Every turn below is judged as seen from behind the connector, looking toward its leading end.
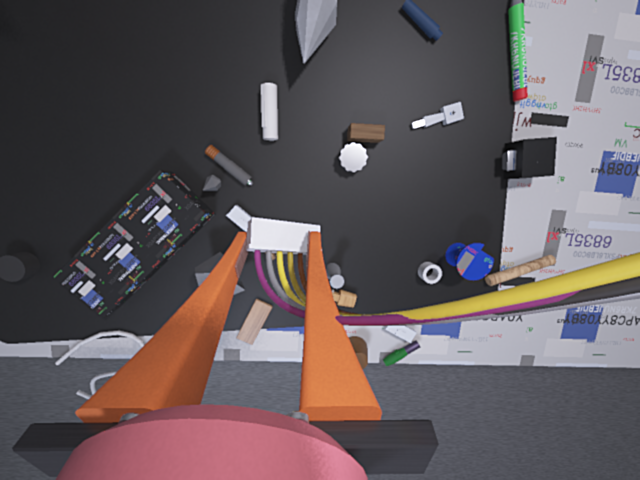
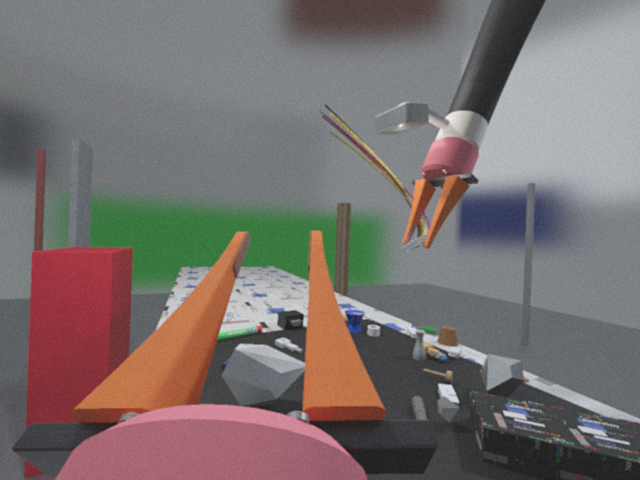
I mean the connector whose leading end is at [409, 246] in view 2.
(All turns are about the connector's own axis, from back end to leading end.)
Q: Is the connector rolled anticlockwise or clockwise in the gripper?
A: Clockwise
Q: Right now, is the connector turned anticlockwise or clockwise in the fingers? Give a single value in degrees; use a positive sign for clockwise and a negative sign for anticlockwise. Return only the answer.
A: 29
